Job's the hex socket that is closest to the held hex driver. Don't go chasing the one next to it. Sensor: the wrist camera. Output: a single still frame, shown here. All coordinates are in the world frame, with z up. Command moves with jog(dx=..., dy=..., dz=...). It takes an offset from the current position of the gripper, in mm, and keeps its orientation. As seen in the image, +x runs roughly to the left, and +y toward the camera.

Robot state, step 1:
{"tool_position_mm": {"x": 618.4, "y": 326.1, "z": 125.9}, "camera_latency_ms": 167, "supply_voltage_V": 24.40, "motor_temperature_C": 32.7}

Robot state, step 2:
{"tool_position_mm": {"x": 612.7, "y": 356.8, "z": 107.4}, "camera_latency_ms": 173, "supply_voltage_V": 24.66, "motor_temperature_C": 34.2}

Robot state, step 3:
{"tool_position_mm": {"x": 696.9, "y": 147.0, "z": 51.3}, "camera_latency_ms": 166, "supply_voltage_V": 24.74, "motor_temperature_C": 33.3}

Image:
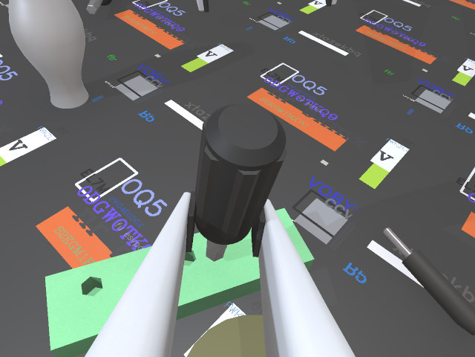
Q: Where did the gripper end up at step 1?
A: {"x": 618.4, "y": 326.1, "z": 125.9}
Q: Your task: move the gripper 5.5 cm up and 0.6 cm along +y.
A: jog(dx=0.0, dy=6.0, dz=55.0)
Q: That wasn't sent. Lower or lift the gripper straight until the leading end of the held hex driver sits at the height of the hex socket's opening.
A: jog(dx=0.0, dy=0.0, dz=-4.0)
